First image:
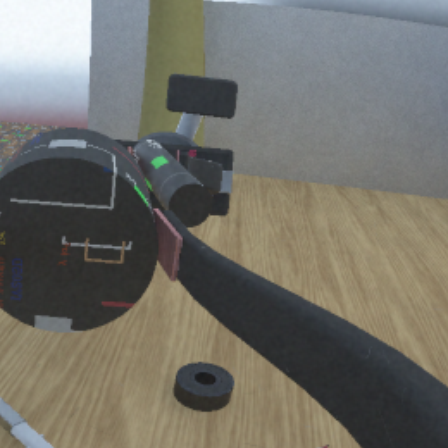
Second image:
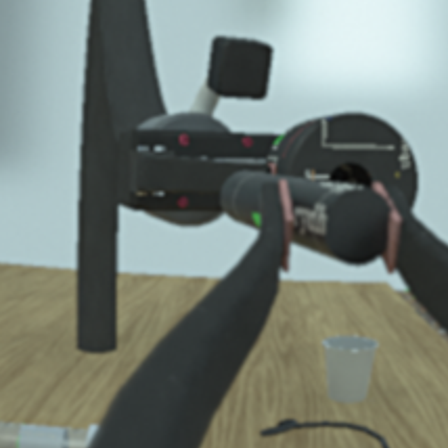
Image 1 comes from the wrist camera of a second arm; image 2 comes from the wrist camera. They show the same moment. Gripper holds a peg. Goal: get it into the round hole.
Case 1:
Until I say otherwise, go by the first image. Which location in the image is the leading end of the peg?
x=190, y=205
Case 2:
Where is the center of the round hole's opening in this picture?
x=78, y=207
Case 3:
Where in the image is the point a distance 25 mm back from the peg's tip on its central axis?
x=172, y=184
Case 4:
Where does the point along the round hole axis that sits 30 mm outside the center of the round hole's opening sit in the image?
x=82, y=178
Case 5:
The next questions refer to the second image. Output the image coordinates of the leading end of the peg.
x=246, y=197
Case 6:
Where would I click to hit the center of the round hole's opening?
x=350, y=186
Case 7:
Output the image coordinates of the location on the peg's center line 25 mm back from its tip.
x=277, y=205
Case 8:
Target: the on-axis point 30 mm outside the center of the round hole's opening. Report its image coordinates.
x=384, y=191
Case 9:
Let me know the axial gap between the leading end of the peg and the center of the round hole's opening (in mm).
16.6
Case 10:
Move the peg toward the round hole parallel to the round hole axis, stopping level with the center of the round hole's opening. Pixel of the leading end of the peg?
x=236, y=194
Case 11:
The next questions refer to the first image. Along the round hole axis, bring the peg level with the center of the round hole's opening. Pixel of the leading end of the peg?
x=198, y=224
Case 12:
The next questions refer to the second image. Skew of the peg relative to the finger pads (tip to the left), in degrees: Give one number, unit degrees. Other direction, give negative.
16
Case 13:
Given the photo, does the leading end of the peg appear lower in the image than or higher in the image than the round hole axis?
lower
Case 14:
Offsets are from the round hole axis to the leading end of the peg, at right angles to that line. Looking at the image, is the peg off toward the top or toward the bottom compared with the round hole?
It's off toward the bottom of the image.
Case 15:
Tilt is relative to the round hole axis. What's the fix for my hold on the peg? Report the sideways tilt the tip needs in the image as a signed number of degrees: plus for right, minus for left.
8°
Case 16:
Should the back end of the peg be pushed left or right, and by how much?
Left, 8°
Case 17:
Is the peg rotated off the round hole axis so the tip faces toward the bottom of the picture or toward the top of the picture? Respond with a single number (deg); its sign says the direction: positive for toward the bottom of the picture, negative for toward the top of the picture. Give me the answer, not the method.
-1
